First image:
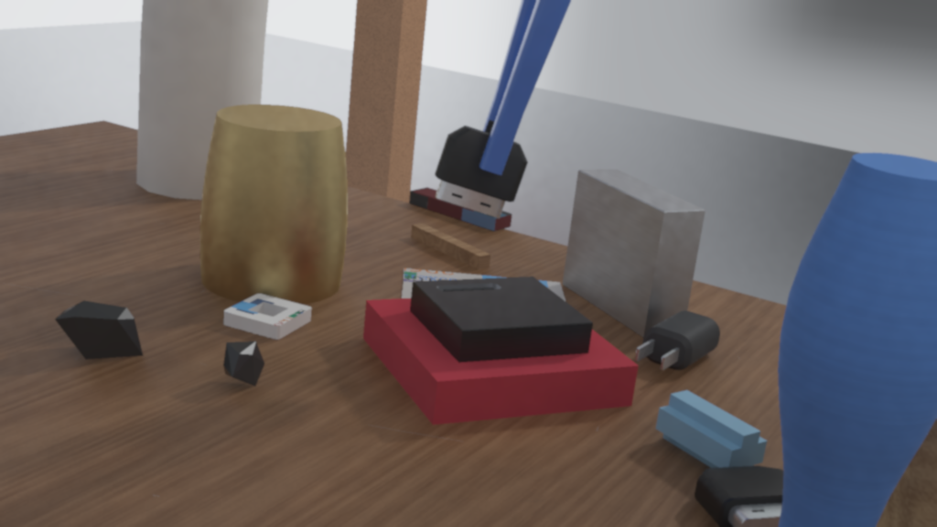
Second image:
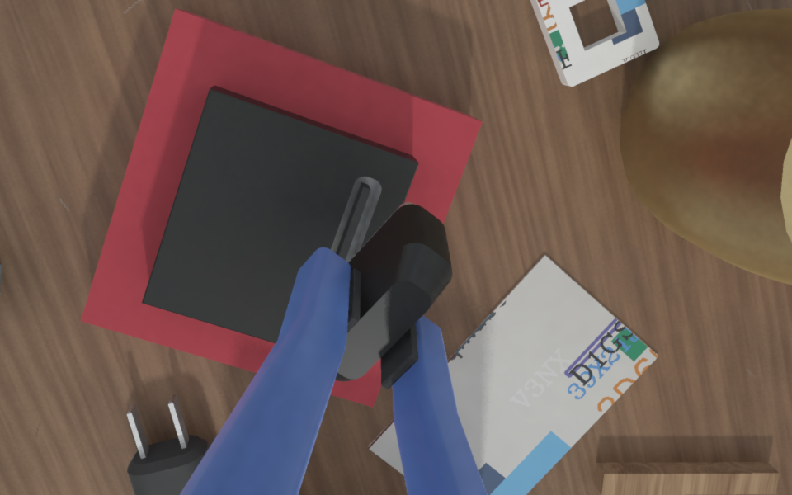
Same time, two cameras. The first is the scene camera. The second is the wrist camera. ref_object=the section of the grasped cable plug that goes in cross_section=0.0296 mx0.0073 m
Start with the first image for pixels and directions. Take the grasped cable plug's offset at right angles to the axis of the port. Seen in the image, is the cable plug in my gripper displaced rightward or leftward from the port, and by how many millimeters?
Leftward, 5 mm

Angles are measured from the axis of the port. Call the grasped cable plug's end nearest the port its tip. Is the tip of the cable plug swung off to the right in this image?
No.

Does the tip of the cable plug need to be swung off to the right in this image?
Yes.

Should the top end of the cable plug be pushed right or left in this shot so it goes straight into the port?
Left.

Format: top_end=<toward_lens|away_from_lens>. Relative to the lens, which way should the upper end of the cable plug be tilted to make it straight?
top_end=toward_lens
